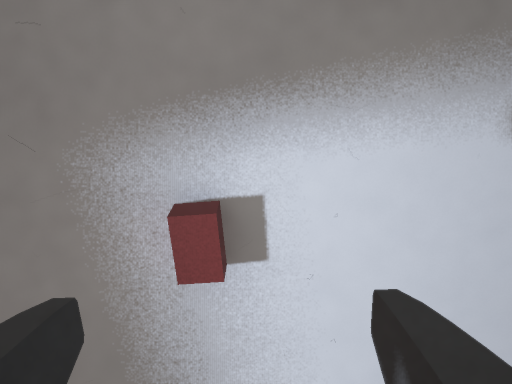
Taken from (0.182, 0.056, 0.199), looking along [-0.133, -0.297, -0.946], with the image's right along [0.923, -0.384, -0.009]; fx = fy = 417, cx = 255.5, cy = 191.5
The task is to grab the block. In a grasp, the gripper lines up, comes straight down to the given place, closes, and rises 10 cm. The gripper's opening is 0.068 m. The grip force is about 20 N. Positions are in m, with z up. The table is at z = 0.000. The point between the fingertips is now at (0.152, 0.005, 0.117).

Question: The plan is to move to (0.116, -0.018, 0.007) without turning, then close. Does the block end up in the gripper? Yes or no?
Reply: Yes

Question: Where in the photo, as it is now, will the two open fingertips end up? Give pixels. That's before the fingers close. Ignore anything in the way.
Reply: (131, 245) and (263, 241)
